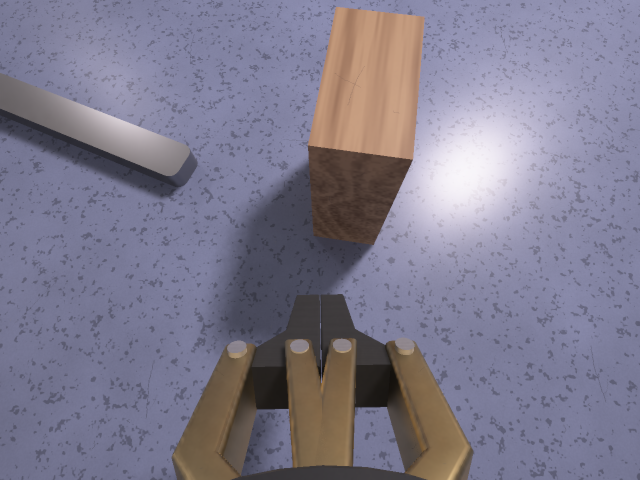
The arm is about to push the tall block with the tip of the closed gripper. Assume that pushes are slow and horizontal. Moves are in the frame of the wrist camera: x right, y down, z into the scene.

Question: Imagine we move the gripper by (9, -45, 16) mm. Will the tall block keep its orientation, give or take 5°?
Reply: Yes

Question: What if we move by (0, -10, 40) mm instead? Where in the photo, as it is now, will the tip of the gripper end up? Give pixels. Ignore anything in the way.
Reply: (320, 270)
